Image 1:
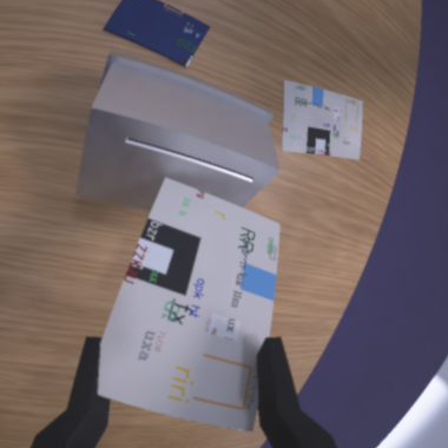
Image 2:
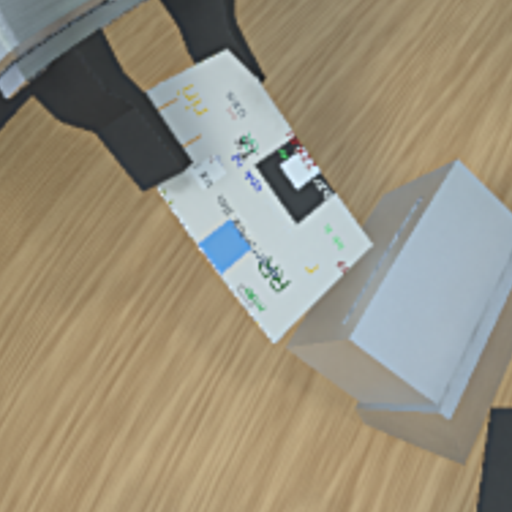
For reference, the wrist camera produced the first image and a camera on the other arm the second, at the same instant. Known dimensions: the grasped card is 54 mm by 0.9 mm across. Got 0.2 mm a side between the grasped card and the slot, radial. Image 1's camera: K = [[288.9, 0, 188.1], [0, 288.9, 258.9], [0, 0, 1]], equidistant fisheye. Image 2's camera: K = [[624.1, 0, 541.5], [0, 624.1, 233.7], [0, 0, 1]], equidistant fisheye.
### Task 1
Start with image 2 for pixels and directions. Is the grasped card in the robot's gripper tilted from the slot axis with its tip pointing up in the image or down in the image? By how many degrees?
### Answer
down, 12°
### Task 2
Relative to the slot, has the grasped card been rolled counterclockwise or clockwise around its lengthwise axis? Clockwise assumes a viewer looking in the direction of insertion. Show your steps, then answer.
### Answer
Across its tip, its midline runs from [277, 340] to [370, 247]
Matched to the slot, that would run from [273, 341] to [375, 245]
So it's rolled about 8° counterclockwise
Final answer: counterclockwise
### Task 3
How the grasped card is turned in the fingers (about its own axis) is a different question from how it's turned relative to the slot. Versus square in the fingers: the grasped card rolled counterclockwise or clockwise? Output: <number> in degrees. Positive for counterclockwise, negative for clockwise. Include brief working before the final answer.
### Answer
Across its tip, its midline runs from [277, 340] to [370, 247]
Square in the fingers, that would run from [289, 335] to [357, 254]
So it's rolled about 16° clockwise
Final answer: -16
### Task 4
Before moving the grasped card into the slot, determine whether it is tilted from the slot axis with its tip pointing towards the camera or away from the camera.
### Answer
towards
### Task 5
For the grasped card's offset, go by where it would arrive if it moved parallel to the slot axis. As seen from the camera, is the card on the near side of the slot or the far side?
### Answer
far
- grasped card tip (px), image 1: [224, 200]
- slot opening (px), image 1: [194, 159]
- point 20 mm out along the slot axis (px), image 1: [194, 199]
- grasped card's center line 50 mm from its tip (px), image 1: [200, 309]
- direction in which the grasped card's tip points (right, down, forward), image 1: [0.23, -0.83, 0.50]
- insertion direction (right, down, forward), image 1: [0.01, -0.90, 0.43]
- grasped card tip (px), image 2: [326, 290]
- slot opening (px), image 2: [384, 256]
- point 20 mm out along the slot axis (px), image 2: [340, 217]
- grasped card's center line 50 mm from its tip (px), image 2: [235, 166]
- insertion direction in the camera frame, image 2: [0.62, 0.64, 0.45]
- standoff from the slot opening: 7.4 mm
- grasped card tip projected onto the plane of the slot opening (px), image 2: [343, 304]
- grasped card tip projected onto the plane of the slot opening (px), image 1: [224, 187]
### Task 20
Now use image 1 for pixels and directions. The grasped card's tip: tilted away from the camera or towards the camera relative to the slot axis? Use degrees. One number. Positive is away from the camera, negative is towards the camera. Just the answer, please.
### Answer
7
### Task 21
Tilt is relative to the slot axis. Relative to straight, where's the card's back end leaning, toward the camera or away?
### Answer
It's leaning toward the camera.
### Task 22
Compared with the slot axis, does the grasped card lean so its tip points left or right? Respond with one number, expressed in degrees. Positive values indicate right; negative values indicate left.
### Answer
12
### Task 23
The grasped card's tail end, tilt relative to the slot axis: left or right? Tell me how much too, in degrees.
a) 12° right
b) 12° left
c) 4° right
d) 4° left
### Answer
b
